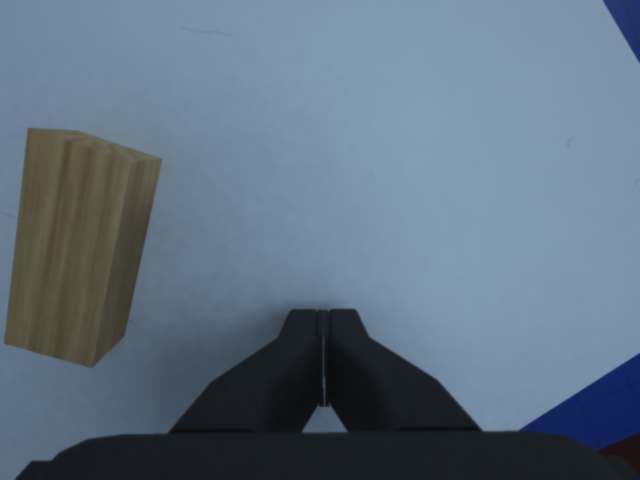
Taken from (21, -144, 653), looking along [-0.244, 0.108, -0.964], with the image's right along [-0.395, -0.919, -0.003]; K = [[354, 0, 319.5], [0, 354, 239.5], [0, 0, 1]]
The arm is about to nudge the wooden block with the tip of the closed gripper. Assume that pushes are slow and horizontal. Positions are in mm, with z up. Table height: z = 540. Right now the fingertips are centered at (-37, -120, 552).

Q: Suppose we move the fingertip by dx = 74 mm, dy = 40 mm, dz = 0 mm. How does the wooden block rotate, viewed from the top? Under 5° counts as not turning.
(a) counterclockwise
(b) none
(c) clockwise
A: a
